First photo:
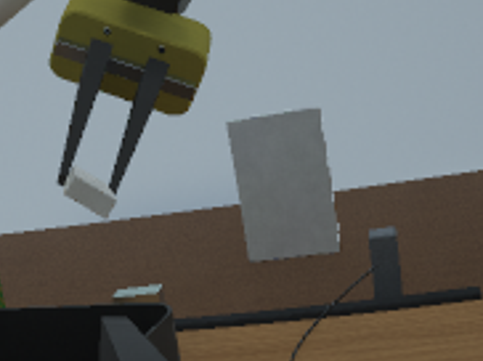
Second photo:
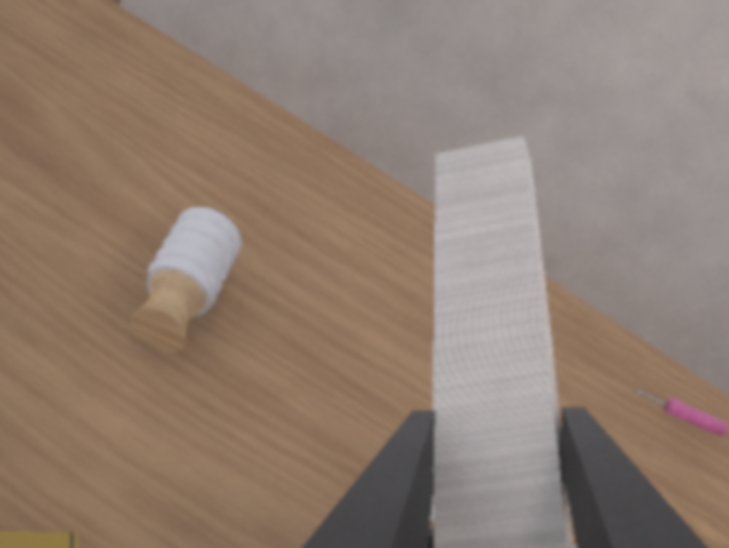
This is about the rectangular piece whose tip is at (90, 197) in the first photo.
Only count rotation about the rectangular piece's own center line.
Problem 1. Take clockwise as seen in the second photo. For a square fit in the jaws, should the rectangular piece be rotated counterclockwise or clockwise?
clockwise

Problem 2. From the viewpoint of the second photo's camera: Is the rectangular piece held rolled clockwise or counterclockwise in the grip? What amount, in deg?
12° counterclockwise

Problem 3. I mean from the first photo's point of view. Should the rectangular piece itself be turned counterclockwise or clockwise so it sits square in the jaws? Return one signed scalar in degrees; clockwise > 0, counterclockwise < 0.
-12

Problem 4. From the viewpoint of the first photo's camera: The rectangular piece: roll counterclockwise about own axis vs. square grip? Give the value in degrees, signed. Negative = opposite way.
-12
